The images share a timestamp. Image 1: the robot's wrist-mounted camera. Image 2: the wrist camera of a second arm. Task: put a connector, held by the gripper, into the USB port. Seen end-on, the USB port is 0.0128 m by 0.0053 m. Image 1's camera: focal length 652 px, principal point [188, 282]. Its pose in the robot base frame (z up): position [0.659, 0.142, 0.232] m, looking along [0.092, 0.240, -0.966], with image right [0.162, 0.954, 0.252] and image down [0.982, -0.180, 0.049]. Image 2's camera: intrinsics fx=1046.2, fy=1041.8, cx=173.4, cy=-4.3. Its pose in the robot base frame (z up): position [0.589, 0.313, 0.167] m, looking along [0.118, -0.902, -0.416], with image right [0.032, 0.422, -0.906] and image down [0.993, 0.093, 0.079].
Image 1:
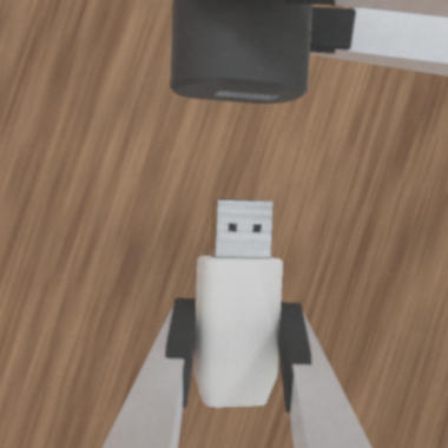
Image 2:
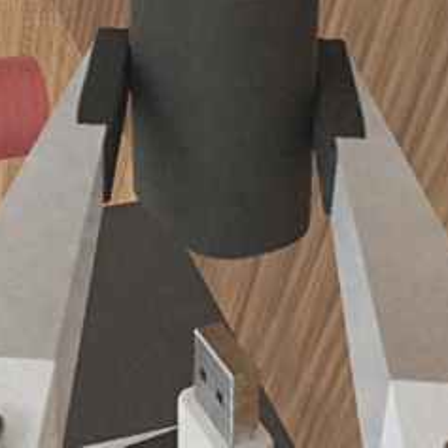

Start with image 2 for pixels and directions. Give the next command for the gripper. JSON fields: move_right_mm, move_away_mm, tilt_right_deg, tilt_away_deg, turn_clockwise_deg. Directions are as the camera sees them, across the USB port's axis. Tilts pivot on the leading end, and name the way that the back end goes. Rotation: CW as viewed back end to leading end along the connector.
{"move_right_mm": 0.0, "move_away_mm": 0.0, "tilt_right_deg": 0, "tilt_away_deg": 0, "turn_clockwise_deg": 0}

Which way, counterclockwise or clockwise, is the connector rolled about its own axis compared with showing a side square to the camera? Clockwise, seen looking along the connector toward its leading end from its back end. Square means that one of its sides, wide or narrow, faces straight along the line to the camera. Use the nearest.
clockwise

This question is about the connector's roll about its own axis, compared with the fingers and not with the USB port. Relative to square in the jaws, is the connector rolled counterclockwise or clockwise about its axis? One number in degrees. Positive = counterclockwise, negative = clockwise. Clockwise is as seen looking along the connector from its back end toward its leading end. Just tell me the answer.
-17
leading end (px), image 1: [242, 200]
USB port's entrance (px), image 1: [247, 95]
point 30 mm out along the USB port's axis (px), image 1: [240, 242]
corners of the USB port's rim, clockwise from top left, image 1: [213, 95], [220, 90], [281, 95], [271, 100]
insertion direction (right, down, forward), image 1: [0.04, -0.99, -0.10]
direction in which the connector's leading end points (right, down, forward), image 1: [0.03, -0.99, -0.10]
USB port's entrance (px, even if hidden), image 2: [228, 214]
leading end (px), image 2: [226, 347]
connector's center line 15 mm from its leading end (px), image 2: [224, 434]
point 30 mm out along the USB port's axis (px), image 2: [225, 399]
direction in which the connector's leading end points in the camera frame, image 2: [0.00, -0.95, -0.31]
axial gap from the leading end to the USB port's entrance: 21.2 mm
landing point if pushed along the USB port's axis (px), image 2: [227, 214]
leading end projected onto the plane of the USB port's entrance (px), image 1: [247, 95]

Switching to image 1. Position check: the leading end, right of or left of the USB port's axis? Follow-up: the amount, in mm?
0.0 mm
